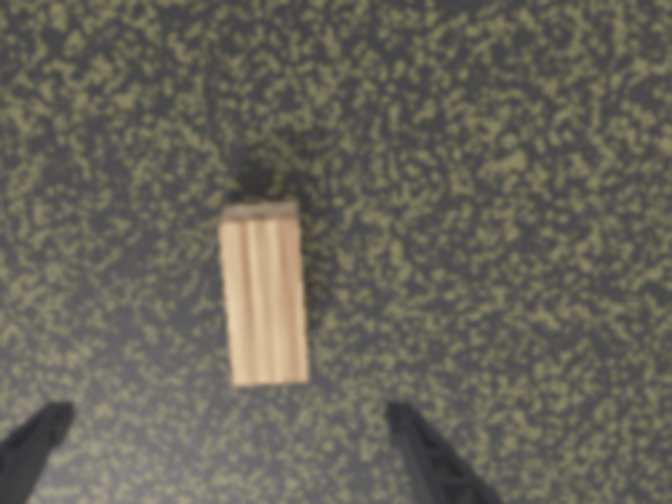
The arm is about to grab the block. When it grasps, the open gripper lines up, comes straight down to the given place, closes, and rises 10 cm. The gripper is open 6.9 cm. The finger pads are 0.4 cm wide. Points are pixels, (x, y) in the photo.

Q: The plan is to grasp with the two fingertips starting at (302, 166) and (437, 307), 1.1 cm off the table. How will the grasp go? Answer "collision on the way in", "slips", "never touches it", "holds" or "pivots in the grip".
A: never touches it
